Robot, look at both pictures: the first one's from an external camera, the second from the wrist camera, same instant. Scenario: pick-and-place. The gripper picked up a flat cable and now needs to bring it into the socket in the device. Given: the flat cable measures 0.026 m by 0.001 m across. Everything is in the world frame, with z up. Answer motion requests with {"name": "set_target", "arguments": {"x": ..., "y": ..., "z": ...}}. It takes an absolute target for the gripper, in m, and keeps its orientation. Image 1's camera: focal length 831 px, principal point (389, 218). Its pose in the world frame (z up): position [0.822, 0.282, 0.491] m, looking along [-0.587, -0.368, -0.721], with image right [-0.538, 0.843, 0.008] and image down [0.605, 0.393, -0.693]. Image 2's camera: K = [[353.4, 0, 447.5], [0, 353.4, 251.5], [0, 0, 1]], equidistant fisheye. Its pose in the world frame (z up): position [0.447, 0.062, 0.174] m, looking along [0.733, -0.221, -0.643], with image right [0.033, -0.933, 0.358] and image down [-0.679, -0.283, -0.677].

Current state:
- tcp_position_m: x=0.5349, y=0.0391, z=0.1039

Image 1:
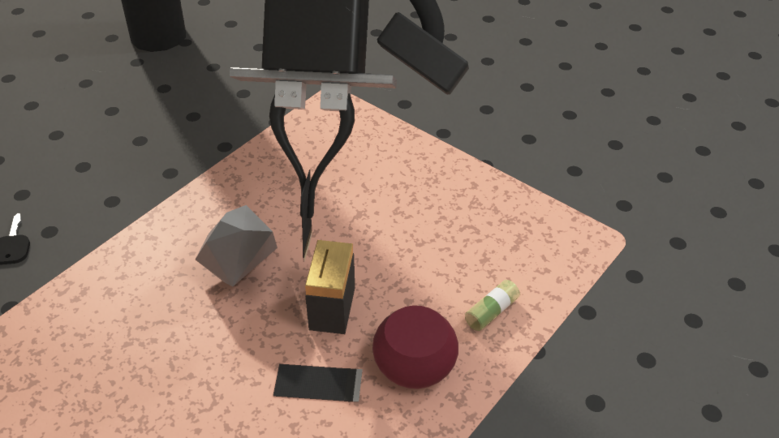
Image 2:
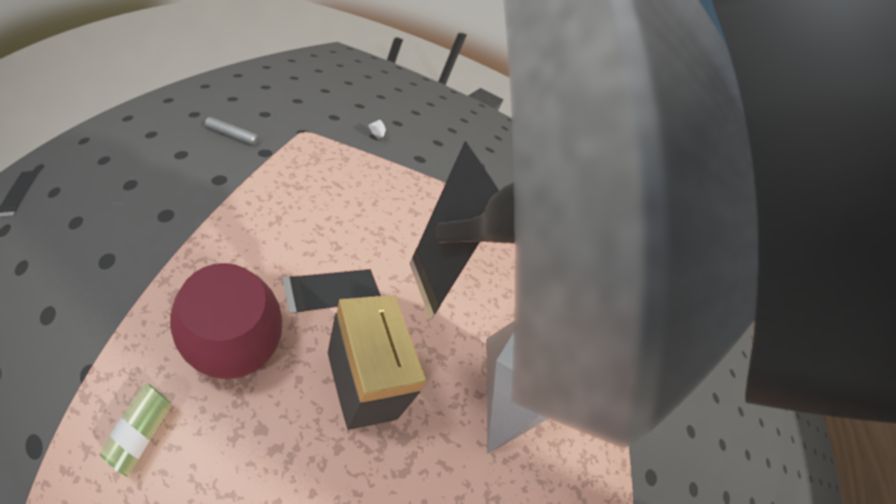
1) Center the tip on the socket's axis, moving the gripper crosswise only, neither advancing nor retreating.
{"name": "set_target", "arguments": {"x": 0.5249, "y": 0.0440, "z": 0.1039}}
